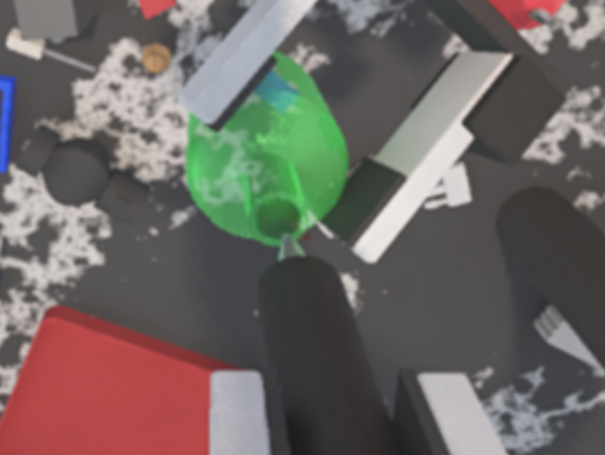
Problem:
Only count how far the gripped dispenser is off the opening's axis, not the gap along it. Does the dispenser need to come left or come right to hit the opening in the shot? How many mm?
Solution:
Left, 1.1 mm
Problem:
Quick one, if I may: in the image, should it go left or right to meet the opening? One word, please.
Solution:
left
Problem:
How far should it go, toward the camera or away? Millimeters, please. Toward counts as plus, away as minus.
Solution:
+4.9 mm
